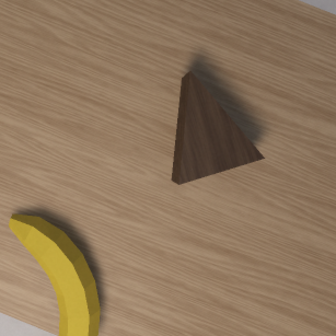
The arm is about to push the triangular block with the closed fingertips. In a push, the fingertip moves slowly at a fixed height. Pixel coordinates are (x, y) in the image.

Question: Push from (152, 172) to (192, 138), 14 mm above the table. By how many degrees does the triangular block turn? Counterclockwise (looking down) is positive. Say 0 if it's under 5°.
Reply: 0
